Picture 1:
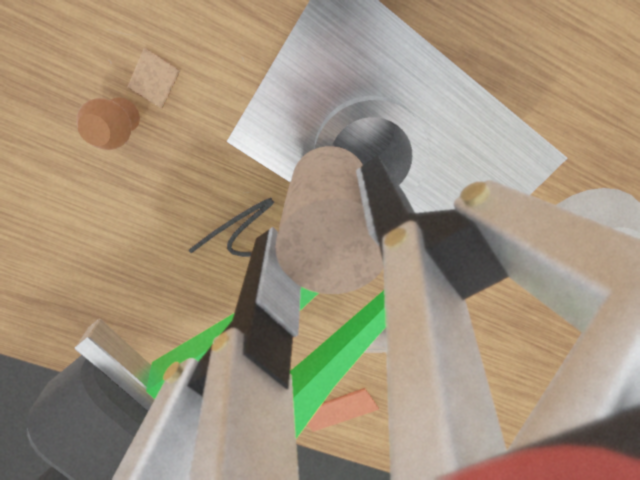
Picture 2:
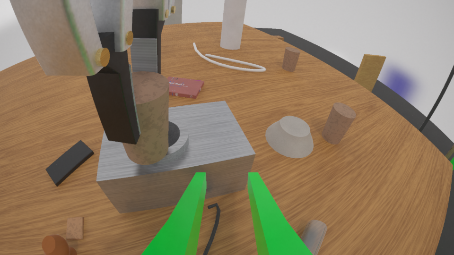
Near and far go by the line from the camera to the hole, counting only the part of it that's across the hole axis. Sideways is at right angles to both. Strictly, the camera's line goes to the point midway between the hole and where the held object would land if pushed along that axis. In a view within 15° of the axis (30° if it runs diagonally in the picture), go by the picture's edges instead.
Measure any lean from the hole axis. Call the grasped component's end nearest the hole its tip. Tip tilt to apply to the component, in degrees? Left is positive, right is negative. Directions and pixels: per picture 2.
-2.7°
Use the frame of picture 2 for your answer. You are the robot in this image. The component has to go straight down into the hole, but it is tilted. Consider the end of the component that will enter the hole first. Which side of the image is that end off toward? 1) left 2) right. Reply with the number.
1
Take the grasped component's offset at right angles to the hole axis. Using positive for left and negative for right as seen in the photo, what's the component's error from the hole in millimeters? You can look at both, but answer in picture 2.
+9.3 mm
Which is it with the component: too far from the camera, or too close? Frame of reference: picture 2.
Too close to the camera, 13.5 mm.
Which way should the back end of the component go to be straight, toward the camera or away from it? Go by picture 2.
Away from the camera, by 2.3°.
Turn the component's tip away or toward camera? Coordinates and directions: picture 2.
toward
